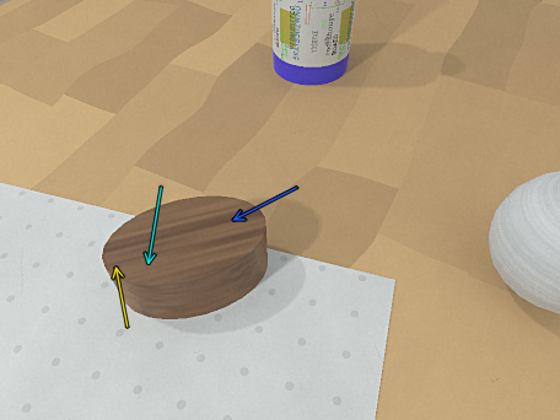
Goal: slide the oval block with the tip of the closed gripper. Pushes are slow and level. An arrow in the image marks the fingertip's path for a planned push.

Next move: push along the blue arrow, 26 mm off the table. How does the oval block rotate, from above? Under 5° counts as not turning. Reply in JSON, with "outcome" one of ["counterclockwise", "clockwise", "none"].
{"outcome": "none"}
